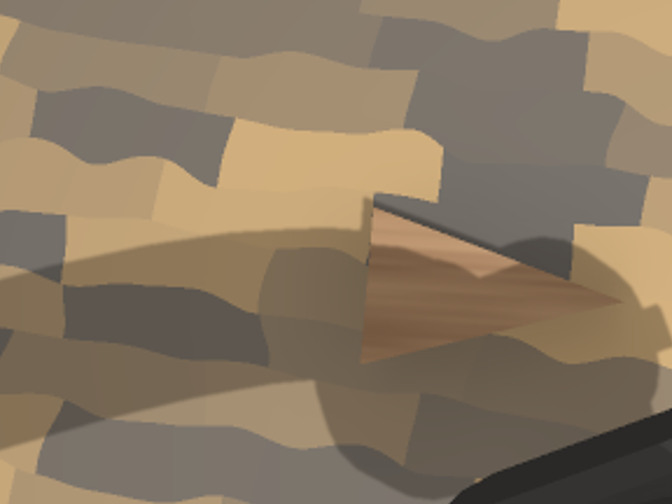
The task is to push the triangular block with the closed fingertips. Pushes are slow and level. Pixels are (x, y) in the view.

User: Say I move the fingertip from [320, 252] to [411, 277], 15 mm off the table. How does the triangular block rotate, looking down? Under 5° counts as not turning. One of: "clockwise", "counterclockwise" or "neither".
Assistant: neither
